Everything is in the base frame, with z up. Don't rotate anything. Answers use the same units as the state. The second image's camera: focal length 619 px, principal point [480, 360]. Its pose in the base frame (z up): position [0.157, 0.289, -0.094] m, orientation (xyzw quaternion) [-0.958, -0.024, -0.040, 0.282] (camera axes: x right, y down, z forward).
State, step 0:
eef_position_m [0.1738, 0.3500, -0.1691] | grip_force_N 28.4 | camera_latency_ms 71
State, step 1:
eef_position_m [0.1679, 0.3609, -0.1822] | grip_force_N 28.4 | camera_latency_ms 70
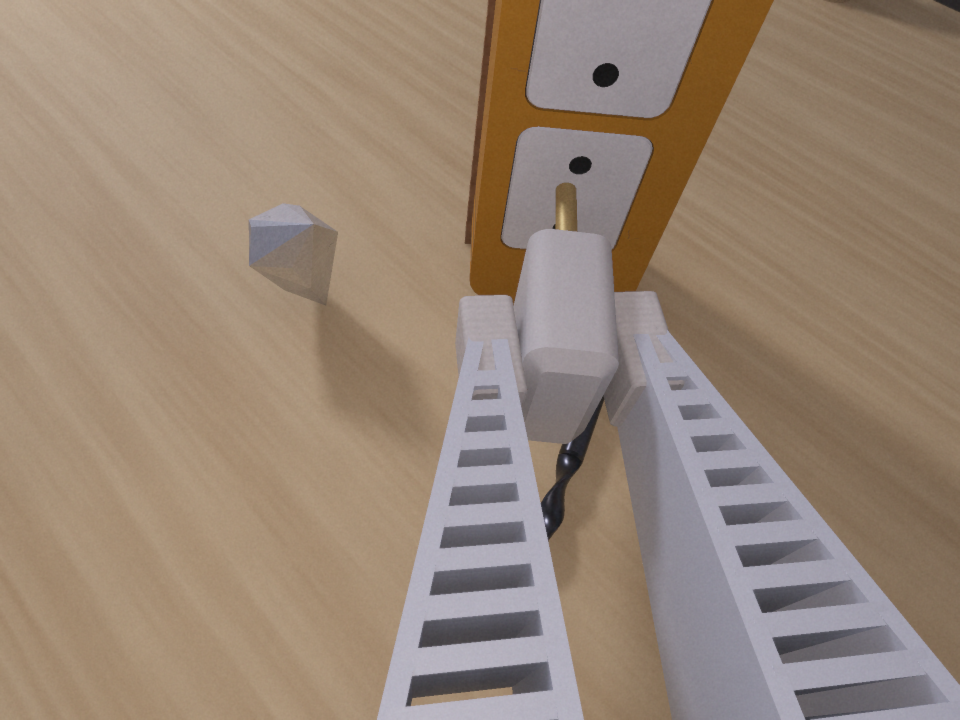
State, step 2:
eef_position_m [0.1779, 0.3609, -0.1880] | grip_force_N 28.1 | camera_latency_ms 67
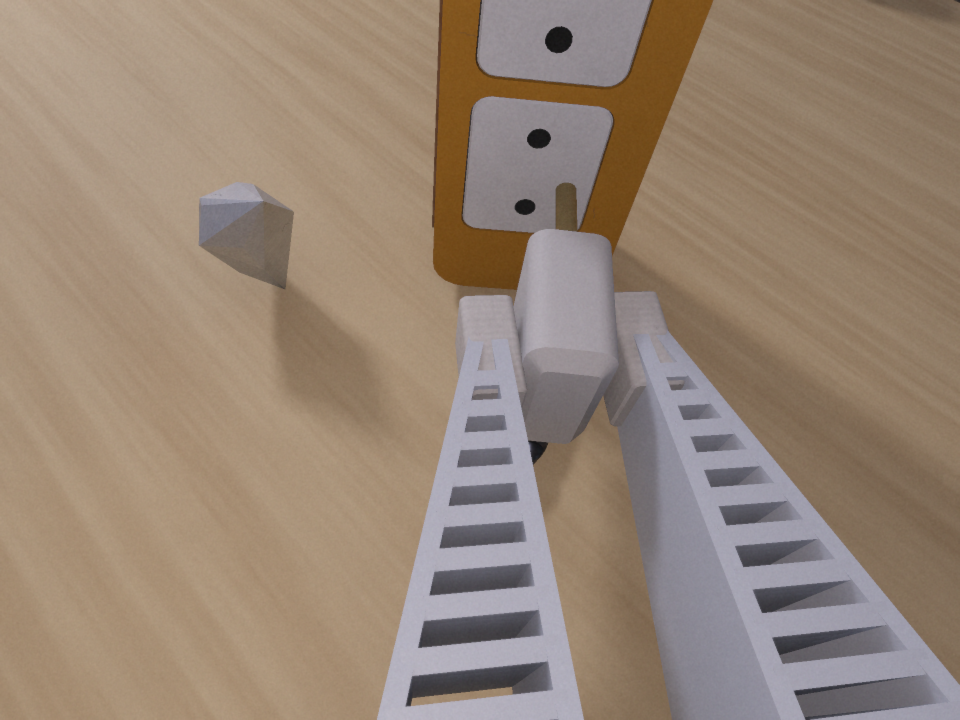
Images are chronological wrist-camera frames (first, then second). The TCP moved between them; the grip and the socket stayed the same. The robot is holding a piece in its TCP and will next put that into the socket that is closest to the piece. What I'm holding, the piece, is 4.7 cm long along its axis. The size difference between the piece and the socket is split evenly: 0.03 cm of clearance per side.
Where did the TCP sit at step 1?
[0.1679, 0.3609, -0.1822]
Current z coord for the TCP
-0.1880
